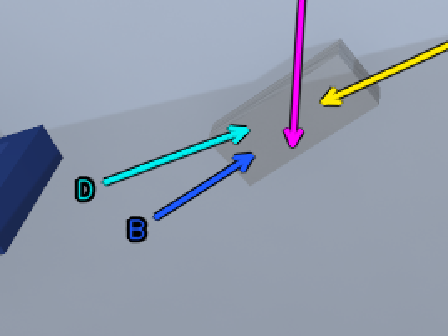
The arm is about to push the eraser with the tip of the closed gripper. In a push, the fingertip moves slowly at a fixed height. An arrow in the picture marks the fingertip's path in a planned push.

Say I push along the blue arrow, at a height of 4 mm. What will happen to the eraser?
It slides along with almost no turn.
